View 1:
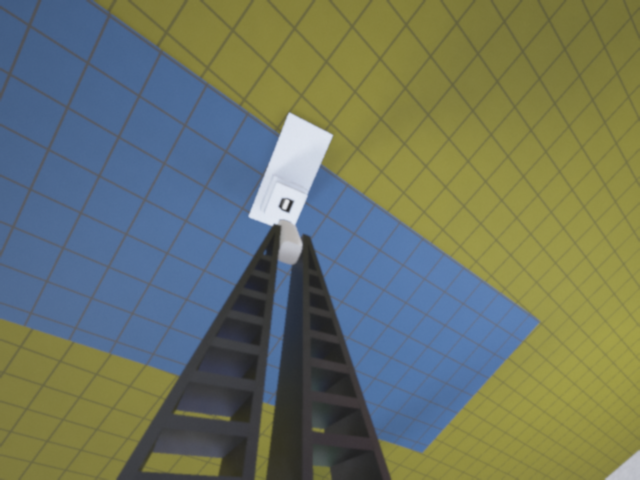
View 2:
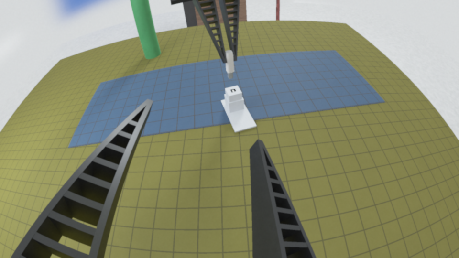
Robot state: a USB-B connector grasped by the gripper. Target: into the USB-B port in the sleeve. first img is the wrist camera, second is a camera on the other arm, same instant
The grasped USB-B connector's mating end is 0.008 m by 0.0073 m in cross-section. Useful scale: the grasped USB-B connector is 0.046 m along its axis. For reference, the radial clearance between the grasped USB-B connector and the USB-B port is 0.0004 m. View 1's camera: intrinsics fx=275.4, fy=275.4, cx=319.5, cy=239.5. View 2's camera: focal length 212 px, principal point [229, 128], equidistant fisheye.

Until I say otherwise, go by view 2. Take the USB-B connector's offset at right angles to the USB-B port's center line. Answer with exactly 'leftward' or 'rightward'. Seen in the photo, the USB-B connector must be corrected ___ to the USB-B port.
rightward
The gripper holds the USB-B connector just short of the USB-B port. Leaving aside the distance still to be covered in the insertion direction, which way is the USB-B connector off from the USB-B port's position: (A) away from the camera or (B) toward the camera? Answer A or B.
A
